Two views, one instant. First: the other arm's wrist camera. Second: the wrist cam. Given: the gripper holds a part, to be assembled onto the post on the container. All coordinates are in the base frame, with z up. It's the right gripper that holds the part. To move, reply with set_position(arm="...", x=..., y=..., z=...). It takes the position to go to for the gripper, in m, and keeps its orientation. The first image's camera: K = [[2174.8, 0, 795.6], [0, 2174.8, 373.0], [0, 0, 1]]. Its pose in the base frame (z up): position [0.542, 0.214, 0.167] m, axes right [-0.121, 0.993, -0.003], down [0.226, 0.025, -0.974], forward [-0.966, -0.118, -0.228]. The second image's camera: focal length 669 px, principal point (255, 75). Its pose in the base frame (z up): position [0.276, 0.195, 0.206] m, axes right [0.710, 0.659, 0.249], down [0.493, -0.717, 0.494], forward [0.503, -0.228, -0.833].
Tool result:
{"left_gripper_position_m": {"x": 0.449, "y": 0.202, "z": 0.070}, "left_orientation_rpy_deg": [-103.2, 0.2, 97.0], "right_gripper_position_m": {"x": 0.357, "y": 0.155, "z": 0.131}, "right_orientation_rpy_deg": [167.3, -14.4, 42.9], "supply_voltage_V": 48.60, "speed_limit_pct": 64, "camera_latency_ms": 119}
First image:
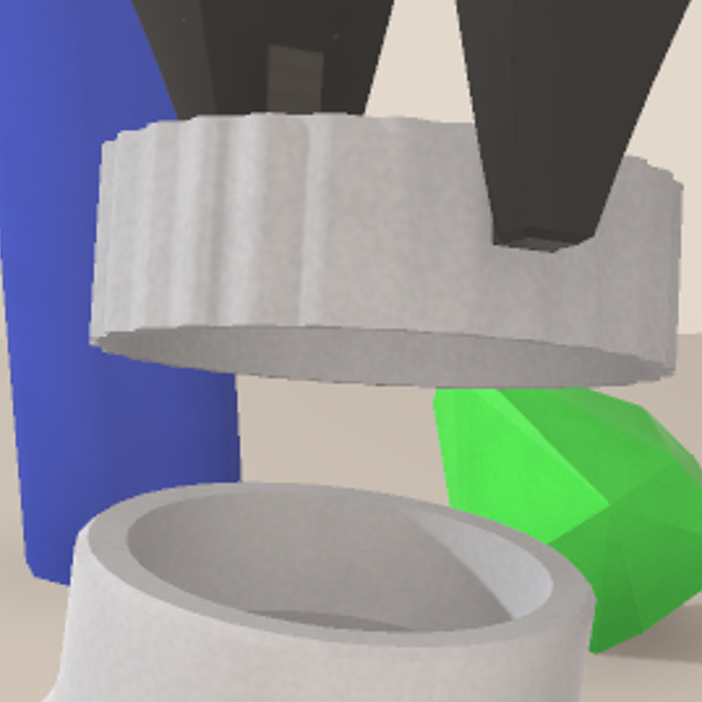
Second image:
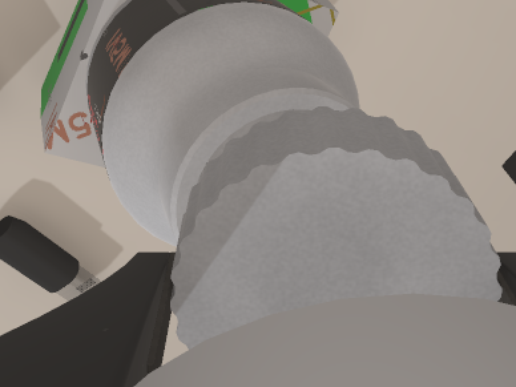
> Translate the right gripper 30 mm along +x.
set_position(arm="right", x=0.387, y=0.155, z=0.131)

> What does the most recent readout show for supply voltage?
48.60 V
